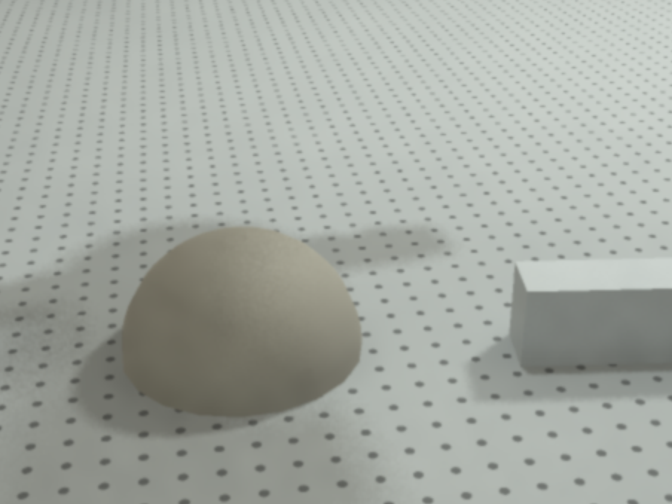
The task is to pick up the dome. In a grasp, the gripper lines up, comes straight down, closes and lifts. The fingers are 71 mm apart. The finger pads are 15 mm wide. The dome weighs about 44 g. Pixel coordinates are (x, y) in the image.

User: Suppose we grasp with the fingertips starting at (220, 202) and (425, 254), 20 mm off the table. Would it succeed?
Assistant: No.
